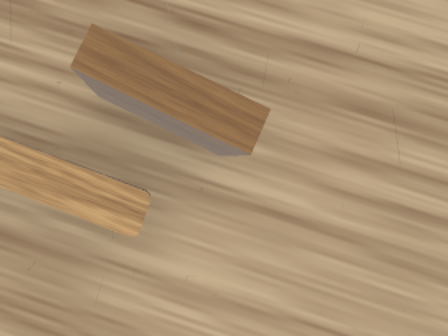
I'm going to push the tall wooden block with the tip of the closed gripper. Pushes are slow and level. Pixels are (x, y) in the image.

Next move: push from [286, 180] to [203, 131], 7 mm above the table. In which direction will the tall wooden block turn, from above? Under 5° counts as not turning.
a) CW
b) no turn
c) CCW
b
